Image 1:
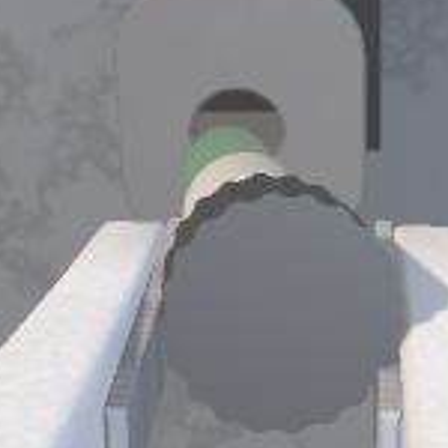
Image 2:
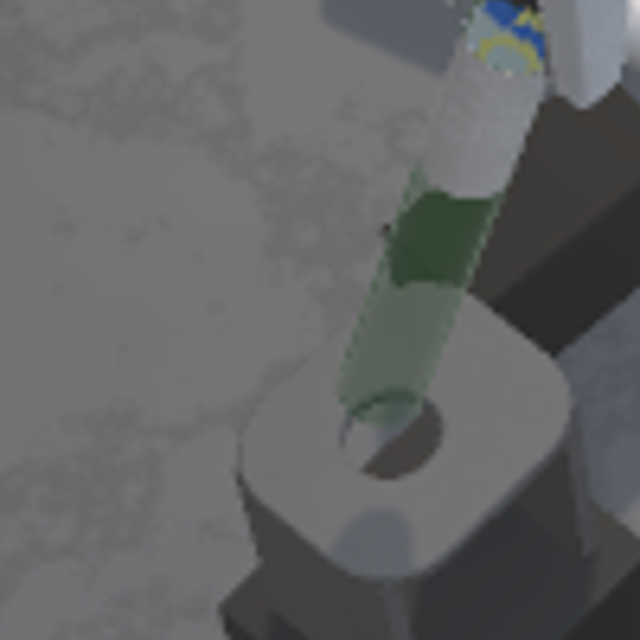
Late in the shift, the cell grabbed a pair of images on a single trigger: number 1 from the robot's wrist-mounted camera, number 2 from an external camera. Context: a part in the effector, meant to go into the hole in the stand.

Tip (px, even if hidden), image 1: (228, 168)
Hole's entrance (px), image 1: (237, 134)
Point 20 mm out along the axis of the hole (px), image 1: (224, 190)
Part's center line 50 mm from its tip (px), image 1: (244, 211)
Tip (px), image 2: (378, 394)
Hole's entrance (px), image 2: (391, 433)
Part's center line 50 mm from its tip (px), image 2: (463, 166)
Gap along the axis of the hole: 12 mm
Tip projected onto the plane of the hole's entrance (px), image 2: (387, 434)
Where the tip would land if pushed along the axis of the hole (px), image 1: (235, 137)

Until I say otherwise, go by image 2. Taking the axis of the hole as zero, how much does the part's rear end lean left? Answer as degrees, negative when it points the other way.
-19

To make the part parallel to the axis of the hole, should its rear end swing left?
Yes

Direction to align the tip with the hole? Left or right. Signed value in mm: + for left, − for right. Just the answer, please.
-1

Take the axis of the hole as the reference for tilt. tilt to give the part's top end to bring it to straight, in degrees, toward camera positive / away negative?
+4°

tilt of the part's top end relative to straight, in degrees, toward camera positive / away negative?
-4°
